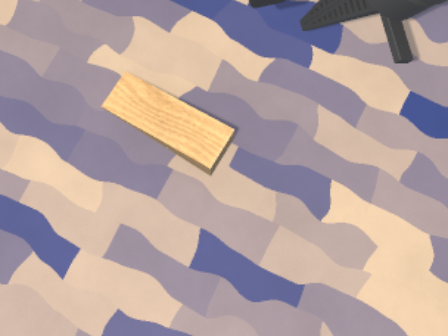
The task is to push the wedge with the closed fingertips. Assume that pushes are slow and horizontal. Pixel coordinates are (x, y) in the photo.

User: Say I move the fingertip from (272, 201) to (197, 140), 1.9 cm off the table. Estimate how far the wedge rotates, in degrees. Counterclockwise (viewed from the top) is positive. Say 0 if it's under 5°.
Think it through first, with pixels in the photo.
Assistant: In the photo, it goes mostly left.
The center of mass is at (182, 129).
The push's line passes through the center of mass.
Pushing left, through the center of mass, slides it with almost no turn.
Answer: 0
